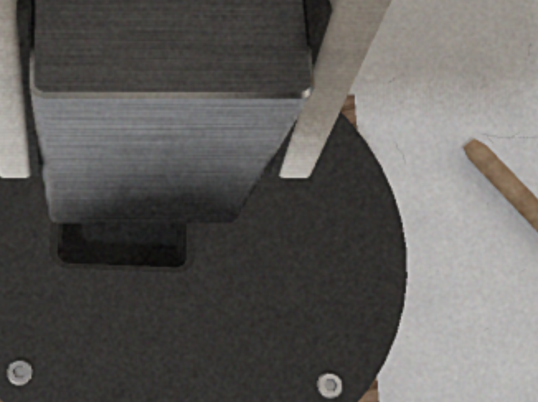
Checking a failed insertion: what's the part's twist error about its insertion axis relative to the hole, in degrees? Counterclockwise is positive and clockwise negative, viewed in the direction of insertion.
2°
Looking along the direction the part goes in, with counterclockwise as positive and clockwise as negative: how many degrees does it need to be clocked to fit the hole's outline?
-2°
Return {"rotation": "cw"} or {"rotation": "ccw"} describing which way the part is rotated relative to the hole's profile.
{"rotation": "ccw"}
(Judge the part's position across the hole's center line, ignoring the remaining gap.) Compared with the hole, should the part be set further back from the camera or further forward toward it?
Further back
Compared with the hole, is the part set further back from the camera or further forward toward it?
Further forward
